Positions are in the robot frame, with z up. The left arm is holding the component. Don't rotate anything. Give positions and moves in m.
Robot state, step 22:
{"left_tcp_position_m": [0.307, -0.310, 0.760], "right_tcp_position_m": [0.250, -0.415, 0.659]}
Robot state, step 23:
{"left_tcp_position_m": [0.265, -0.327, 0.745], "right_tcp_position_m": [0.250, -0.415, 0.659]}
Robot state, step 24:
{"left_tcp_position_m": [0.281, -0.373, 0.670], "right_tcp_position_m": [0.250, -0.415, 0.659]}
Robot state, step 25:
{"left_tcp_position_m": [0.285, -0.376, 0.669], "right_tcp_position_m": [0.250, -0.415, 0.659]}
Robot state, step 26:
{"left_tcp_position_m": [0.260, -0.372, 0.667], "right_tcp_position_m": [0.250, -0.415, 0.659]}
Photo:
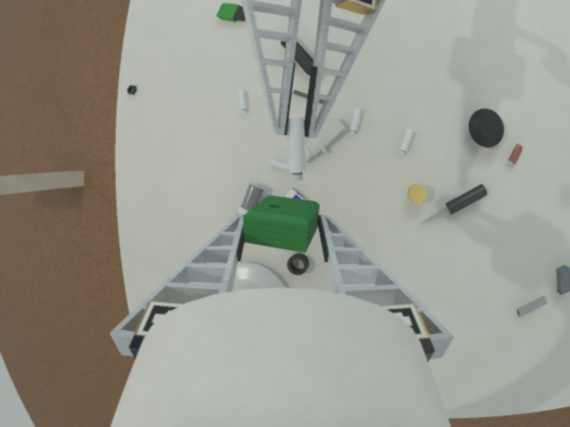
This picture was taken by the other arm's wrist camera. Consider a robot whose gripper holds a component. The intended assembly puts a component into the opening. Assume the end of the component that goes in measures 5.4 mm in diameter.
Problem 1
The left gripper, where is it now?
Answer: [0.260, -0.372, 0.667]
